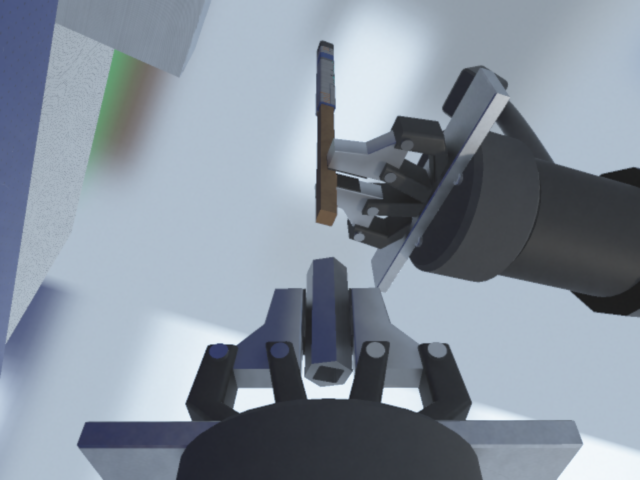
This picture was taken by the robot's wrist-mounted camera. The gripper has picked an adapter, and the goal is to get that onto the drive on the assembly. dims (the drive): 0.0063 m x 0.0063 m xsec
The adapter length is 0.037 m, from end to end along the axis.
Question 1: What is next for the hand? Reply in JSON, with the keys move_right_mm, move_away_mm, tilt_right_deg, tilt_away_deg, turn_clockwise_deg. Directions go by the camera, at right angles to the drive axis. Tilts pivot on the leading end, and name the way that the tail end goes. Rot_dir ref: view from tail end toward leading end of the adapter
{"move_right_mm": 0.0, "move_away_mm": 0.1, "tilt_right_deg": 0, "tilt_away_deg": 0, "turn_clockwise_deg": 0}
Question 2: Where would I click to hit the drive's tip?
(326, 218)
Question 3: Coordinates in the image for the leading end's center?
(326, 269)
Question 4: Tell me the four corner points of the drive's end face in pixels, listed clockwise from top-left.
(320, 209), (337, 213), (331, 226), (314, 222)
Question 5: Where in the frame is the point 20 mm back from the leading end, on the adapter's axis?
(327, 320)
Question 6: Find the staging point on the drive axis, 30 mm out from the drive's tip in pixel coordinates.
(326, 281)
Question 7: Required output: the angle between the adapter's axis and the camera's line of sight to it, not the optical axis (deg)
46
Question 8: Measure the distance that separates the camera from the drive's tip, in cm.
17.3 cm
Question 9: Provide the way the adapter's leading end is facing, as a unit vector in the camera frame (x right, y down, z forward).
[0.00, -0.68, 0.74]
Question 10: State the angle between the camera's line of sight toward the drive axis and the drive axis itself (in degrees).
40
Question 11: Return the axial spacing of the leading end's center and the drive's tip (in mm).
25.1
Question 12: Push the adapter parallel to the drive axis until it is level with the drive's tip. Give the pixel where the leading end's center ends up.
(326, 218)
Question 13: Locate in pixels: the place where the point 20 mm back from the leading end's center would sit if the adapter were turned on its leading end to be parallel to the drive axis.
(327, 320)
